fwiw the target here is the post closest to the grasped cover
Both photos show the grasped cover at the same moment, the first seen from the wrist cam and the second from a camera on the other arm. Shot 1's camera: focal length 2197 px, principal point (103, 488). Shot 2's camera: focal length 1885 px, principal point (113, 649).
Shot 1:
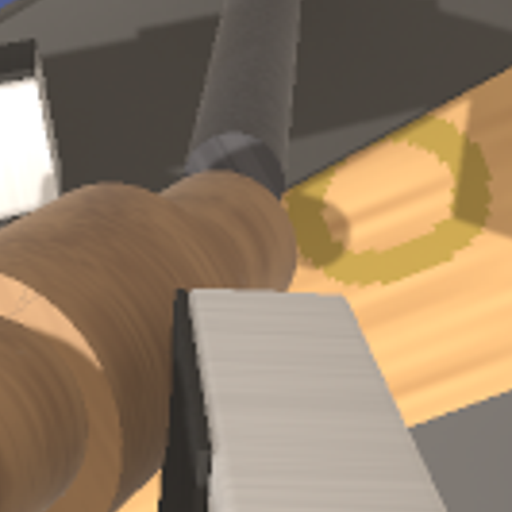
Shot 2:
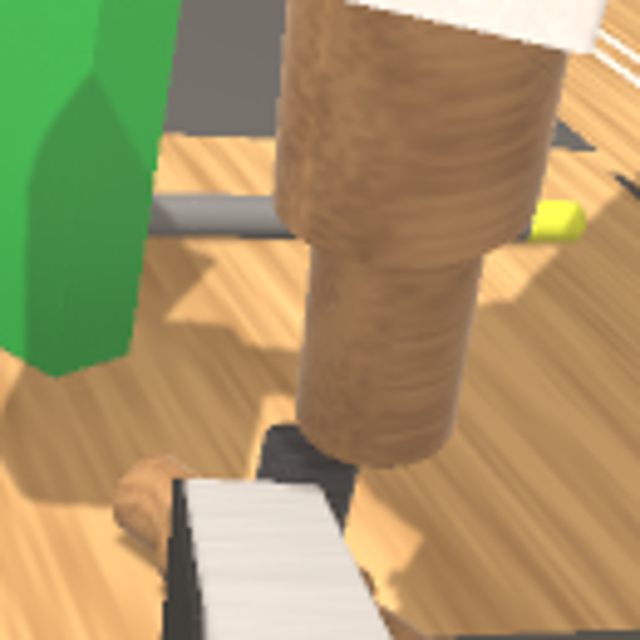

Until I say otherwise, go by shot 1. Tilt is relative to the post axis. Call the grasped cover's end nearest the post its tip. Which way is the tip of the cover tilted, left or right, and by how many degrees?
Right, 15.6 degrees
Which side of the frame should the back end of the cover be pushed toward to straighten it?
Right
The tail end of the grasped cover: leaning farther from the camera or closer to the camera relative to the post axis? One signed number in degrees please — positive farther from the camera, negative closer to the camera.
-2.5
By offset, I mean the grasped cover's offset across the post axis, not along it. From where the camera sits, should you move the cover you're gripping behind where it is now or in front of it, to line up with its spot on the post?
In front
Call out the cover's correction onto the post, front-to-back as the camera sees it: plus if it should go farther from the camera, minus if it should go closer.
-4.1 mm
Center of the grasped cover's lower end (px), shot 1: (222, 248)
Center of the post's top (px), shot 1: (233, 182)
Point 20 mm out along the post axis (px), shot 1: (219, 268)
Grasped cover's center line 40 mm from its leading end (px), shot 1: (13, 399)
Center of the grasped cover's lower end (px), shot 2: (374, 417)
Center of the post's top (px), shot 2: (312, 445)
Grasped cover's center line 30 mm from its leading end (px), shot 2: (424, 60)
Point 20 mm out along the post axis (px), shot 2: (365, 197)
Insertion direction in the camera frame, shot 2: [-0.13, 0.82, 0.56]
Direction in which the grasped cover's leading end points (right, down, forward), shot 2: [0.00, 0.66, 0.75]
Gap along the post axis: 3.6 mm
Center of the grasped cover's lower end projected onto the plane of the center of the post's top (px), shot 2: (364, 458)
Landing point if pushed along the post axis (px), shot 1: (224, 233)
